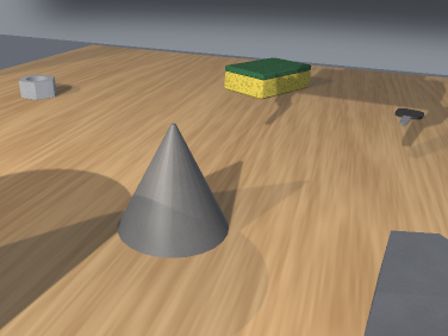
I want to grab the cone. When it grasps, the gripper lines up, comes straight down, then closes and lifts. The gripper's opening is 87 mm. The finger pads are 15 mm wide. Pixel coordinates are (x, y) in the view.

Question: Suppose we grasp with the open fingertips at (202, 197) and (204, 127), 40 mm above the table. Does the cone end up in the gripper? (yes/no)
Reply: no
